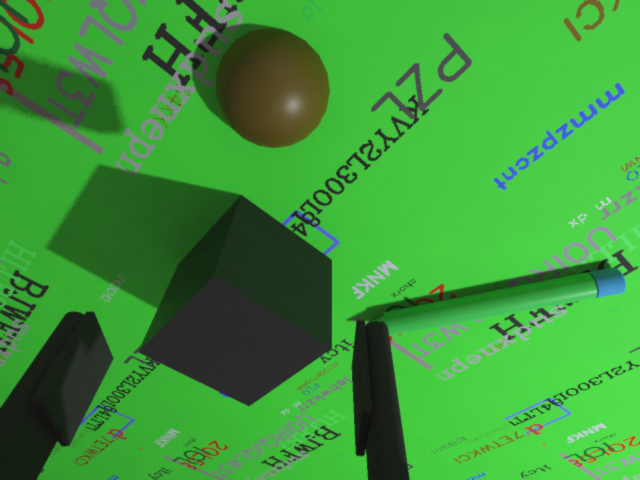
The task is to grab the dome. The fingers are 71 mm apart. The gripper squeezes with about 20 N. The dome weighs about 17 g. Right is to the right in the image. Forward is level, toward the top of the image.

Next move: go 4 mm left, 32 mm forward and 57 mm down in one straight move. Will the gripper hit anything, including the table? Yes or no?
No
